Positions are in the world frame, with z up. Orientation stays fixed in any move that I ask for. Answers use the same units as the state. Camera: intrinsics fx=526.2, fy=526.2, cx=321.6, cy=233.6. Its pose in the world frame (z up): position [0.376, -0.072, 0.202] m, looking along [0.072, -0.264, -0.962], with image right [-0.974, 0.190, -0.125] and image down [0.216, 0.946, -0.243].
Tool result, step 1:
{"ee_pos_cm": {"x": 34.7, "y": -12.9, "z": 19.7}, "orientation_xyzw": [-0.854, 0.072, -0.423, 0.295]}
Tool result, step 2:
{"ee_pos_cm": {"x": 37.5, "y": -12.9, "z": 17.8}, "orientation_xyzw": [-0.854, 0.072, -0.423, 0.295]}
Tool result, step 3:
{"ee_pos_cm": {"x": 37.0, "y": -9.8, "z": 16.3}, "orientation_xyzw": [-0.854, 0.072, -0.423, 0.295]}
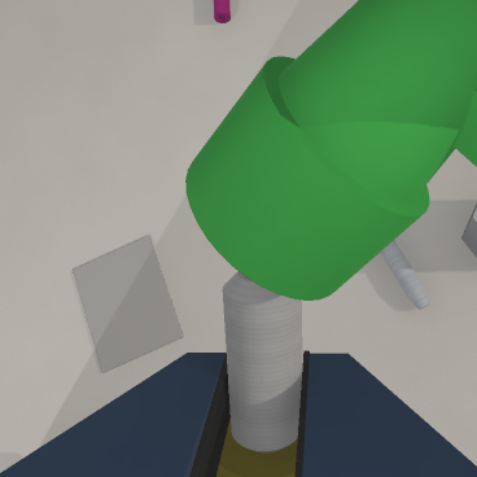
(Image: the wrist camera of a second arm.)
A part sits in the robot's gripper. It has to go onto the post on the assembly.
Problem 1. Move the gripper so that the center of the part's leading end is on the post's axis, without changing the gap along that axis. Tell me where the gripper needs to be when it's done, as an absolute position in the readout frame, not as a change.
{"x": 37.1, "y": -10.0, "z": 16.0}
